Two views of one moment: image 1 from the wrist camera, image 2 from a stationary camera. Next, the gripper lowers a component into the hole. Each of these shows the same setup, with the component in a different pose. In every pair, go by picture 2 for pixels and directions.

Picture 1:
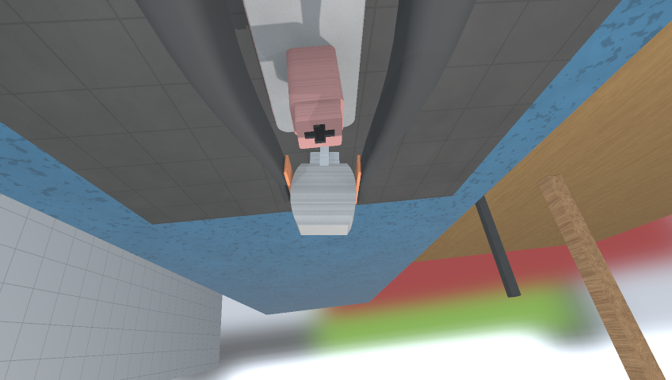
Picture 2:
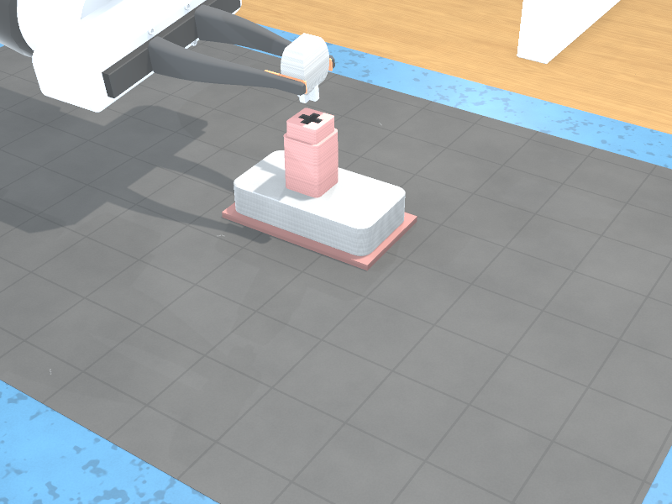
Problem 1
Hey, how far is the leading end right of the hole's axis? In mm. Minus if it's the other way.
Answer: -0.9

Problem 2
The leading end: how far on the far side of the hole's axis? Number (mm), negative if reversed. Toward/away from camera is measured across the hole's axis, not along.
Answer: 2.1

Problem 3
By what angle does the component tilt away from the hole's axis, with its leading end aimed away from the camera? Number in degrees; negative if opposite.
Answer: 6

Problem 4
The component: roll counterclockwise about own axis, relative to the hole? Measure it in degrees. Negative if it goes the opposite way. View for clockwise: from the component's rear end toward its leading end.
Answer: 0

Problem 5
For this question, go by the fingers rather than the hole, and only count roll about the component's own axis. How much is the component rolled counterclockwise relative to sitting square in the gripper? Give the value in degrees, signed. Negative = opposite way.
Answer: 0

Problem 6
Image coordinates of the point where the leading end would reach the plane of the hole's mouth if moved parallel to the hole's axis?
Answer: [309, 117]

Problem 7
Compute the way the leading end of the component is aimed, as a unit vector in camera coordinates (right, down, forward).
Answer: [0.06, 0.75, 0.66]

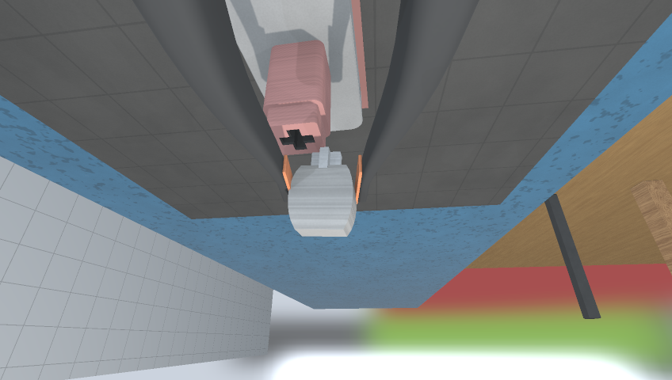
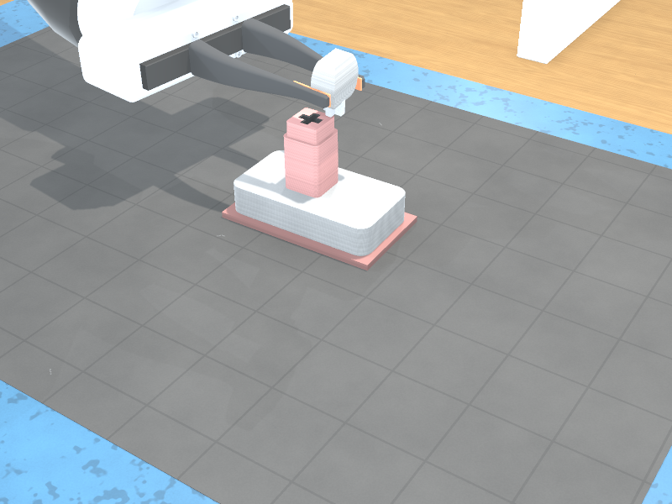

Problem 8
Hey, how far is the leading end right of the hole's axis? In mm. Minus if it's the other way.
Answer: 13.6

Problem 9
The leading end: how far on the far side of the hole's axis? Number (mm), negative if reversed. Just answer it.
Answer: 4.2

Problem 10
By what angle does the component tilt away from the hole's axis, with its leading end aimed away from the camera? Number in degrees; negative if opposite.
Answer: 5

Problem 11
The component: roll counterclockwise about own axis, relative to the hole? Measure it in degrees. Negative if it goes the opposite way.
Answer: 0

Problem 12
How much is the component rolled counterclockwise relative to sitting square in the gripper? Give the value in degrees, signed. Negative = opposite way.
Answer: 9

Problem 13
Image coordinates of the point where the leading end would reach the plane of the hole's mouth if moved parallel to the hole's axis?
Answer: [333, 115]

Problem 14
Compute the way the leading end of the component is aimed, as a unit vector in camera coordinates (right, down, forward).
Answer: [-0.02, 0.76, 0.65]
